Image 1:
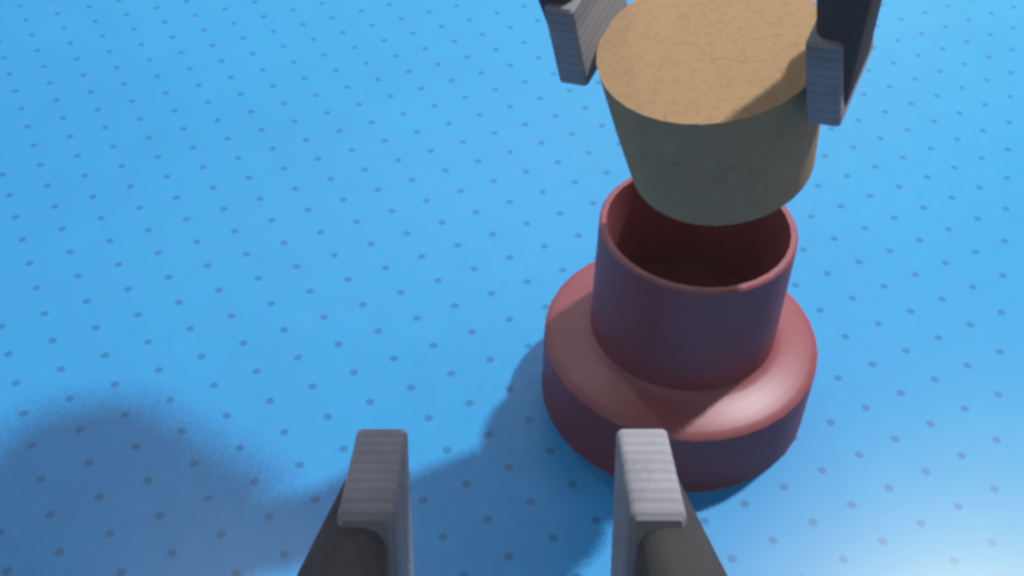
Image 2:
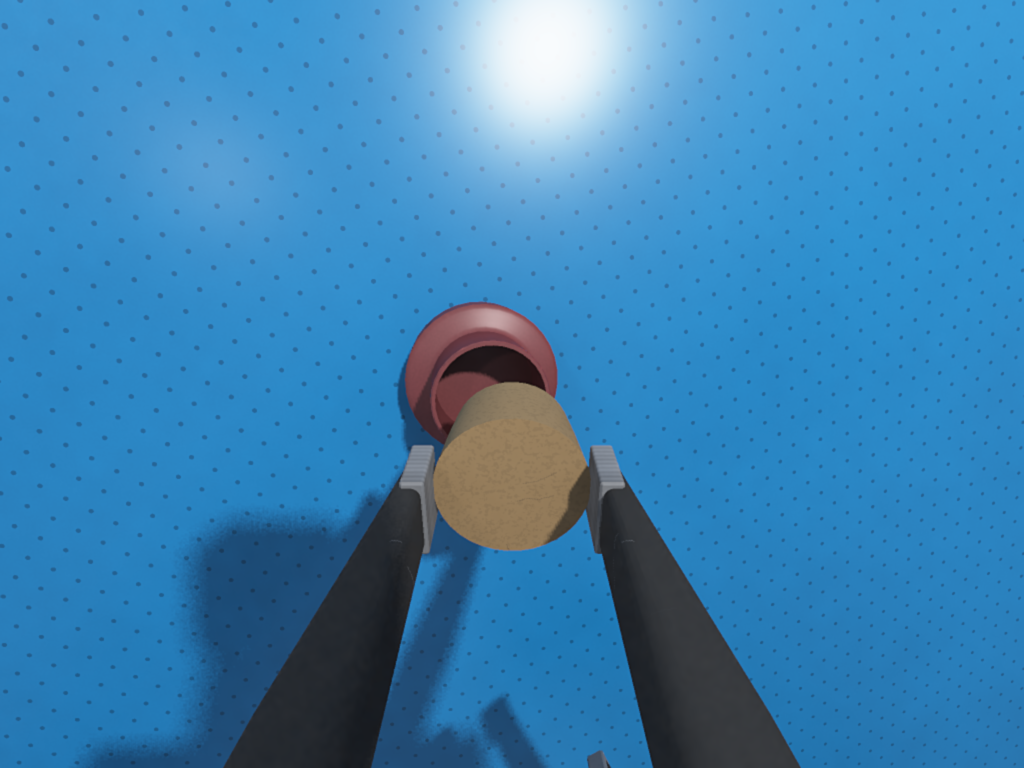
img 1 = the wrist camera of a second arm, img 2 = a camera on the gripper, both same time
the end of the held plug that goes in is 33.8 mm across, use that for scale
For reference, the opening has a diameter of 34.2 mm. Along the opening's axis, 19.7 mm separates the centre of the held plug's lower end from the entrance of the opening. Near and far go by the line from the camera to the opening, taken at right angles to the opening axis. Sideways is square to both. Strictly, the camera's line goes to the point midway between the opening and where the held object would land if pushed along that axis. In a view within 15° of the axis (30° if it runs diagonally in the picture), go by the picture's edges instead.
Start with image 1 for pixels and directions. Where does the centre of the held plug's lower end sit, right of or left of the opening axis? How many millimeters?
Right, 2 mm

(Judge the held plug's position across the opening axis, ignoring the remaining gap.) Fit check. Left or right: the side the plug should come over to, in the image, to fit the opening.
Left

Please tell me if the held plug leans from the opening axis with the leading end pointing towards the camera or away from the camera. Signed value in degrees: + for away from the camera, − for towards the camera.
9

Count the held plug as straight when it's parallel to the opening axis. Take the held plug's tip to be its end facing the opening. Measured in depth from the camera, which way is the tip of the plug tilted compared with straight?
Away from the camera

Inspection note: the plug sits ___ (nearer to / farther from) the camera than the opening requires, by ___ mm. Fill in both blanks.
Nearer to, 5 mm

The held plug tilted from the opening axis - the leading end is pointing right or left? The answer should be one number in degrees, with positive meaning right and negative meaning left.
11
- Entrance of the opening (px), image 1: [698, 224]
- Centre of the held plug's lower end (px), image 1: [721, 157]
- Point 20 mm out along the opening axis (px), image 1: [712, 136]
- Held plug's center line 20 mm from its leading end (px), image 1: [713, 67]
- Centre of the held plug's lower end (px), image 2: [511, 434]
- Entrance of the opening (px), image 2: [491, 400]
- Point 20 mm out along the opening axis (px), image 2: [499, 418]
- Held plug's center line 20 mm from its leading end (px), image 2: [511, 476]
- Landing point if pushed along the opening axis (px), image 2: [502, 415]
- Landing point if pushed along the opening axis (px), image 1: [706, 244]
